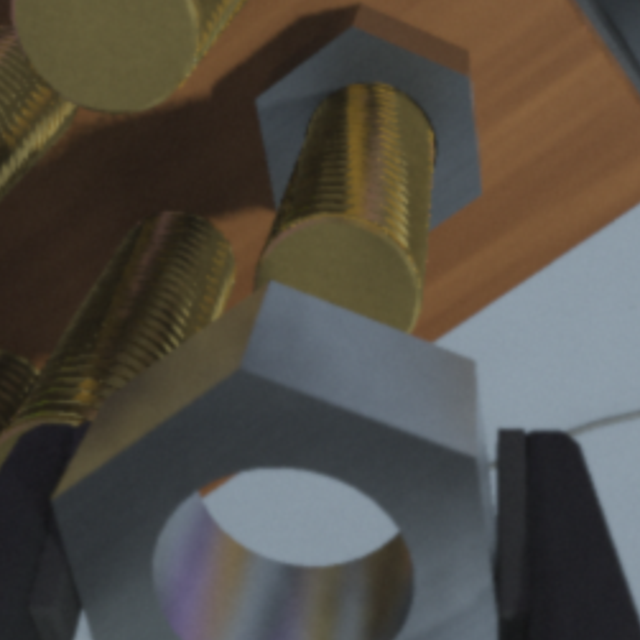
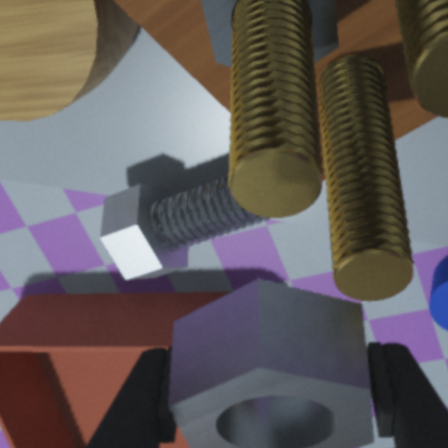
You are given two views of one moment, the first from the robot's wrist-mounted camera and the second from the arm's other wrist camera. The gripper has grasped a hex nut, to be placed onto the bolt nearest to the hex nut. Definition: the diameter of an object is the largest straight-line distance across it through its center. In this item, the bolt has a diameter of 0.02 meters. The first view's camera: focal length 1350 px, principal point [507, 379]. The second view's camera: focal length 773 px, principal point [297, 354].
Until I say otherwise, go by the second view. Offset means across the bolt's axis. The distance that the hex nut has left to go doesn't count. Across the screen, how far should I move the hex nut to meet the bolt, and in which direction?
1 mm to the right

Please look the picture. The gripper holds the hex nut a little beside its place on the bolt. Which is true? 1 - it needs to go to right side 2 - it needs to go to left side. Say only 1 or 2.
1
